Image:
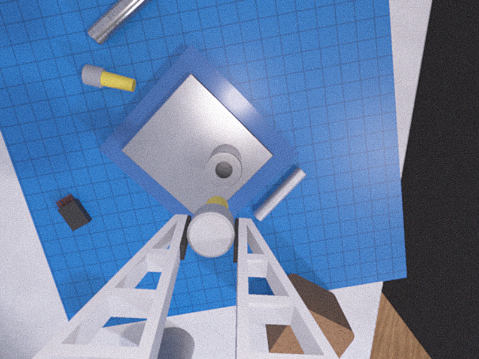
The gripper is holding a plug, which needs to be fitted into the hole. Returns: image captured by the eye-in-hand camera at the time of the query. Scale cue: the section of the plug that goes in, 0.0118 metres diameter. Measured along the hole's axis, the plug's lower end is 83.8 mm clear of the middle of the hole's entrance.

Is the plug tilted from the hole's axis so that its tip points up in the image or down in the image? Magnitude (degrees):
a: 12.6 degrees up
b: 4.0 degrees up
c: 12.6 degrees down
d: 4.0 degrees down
d
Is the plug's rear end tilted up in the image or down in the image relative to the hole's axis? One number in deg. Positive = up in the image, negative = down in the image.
4.0
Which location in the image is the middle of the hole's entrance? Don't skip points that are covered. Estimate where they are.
[223, 170]
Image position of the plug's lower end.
[216, 206]
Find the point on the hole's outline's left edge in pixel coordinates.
[215, 170]
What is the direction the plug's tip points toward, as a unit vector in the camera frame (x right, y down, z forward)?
[-0.02, -0.18, 0.98]
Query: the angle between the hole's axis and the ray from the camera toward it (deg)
12.1 degrees
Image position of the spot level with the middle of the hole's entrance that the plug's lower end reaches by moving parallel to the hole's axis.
[224, 169]
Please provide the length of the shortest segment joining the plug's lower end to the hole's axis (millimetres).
0.2 mm
